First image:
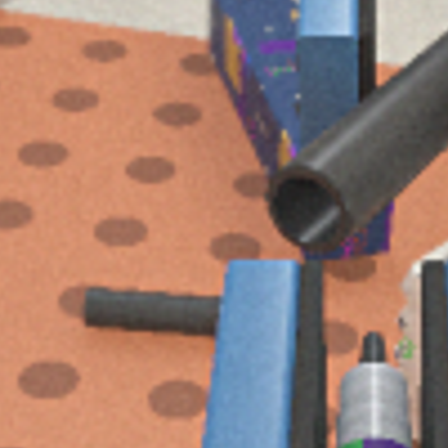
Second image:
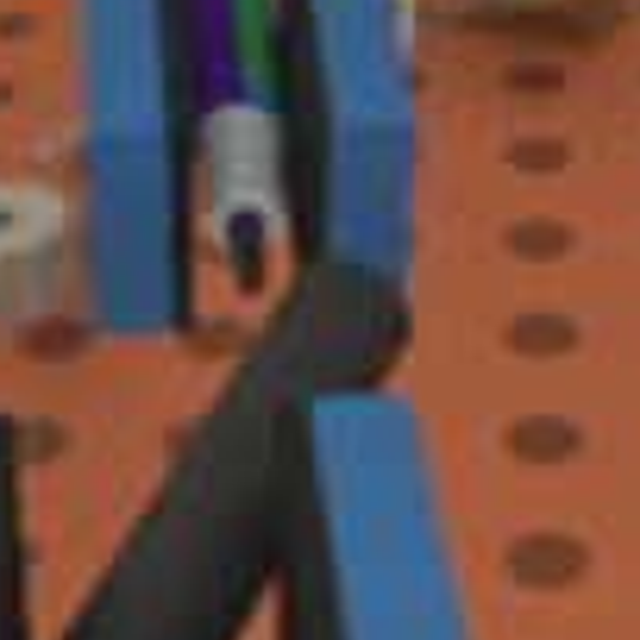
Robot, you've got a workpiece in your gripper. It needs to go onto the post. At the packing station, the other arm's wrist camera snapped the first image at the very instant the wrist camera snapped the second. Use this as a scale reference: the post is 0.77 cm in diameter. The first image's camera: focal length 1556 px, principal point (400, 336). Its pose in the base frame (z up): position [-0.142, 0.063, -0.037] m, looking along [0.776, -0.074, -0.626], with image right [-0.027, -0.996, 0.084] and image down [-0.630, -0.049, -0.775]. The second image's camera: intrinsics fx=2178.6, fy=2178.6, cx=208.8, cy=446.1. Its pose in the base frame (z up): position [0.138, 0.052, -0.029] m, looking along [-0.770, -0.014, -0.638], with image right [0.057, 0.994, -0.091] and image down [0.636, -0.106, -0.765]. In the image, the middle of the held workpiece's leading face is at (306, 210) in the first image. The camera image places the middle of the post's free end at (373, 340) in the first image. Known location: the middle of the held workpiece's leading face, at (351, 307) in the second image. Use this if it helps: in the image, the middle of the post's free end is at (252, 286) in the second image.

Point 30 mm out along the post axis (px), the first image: (372, 197)
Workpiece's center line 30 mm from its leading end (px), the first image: (425, 105)
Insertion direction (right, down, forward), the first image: [0.02, 0.57, -0.82]
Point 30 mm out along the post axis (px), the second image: (276, 536)
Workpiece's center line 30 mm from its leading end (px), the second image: (195, 565)
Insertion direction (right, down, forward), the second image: [-0.05, -0.69, 0.72]
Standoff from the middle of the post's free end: 12.9 mm
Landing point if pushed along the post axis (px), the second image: (337, 208)
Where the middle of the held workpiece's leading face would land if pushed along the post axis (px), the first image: (302, 274)

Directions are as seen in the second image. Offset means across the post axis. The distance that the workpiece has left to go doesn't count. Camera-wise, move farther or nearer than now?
Farther

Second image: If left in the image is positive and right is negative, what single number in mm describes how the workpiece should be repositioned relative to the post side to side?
+8.0 mm

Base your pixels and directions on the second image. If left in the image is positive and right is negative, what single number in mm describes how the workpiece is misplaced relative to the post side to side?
-8.0 mm

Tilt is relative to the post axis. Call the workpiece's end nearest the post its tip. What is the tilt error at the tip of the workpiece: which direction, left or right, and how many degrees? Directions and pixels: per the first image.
Left, 27°
